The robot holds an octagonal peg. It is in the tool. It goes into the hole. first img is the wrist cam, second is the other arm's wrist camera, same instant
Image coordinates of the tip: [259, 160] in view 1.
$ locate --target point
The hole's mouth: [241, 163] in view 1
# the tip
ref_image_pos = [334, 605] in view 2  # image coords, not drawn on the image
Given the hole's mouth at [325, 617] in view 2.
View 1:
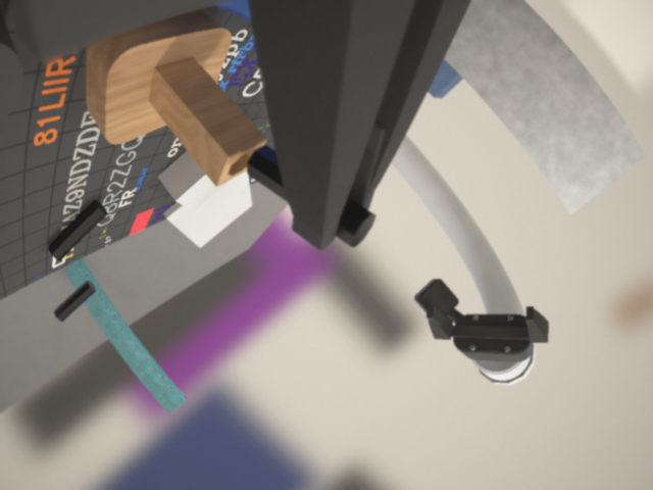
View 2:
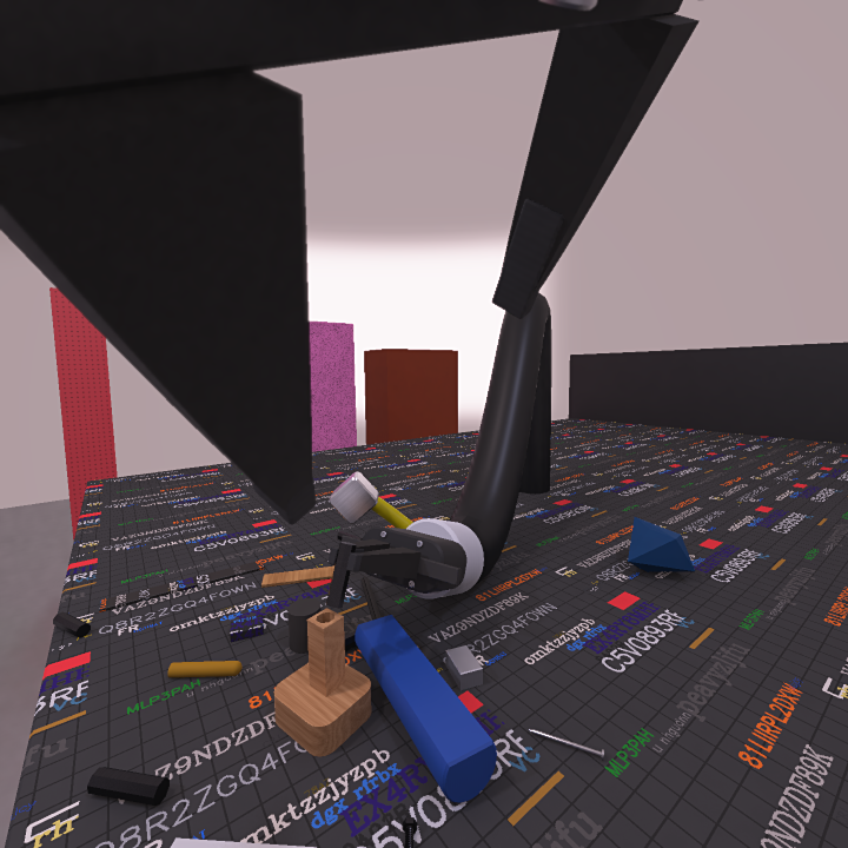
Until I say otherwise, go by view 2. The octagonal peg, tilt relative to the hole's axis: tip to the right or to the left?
left

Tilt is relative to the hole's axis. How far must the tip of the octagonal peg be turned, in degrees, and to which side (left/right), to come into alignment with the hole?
16 degrees, right

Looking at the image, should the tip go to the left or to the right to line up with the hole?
left

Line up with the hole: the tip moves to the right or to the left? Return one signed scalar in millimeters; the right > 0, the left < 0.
-6

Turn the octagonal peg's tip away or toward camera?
away

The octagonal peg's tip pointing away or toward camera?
toward

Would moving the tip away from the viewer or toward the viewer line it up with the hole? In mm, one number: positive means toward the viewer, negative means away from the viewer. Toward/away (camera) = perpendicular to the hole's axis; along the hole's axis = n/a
+4
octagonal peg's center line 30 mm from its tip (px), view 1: [338, 213]
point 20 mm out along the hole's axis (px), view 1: [282, 210]
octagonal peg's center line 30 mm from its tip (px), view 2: [345, 556]
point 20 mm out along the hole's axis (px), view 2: [324, 587]
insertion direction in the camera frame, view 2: [0.01, 1.00, 0.09]
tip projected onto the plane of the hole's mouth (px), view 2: [334, 612]
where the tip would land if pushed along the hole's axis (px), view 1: [249, 149]

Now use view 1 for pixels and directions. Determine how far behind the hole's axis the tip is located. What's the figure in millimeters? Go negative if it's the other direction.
-5

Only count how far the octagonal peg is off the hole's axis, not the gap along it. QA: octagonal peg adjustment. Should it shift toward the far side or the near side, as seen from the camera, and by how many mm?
Far side, 5 mm
